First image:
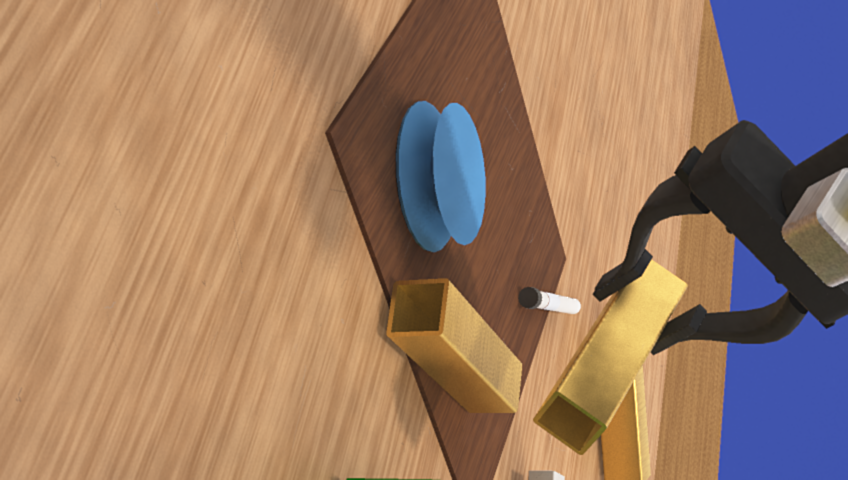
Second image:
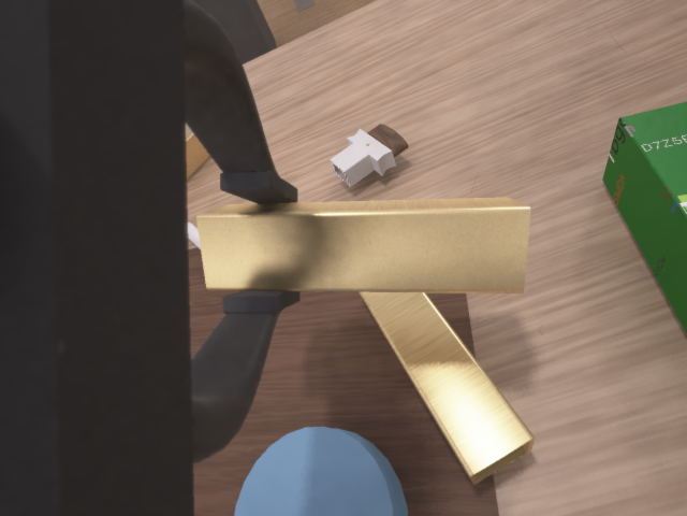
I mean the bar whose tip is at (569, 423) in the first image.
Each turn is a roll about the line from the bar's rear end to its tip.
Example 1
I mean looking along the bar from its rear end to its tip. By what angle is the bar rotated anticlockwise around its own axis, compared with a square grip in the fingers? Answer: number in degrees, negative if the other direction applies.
-15
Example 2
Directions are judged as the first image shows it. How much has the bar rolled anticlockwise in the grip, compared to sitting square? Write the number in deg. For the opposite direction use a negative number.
15
